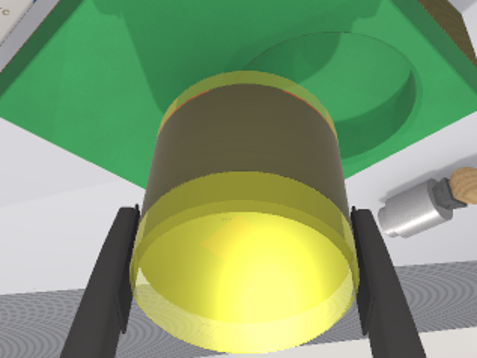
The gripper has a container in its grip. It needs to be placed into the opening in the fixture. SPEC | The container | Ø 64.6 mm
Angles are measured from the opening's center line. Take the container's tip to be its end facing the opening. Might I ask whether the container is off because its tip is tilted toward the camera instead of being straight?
No

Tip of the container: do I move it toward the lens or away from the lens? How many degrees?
Toward the lens, 15°

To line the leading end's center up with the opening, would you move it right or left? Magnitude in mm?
28 mm right

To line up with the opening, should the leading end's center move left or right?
right

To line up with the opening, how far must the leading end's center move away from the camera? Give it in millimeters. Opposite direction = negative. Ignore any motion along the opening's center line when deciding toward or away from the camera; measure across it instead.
-1
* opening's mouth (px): (323, 110)
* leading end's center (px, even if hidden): (247, 149)
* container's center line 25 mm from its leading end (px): (246, 194)
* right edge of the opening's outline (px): (415, 105)
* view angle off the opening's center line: 48 degrees
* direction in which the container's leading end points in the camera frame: [0.01, -0.71, 0.70]

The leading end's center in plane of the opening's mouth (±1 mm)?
no
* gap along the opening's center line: 16 mm
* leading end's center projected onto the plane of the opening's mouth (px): (247, 115)
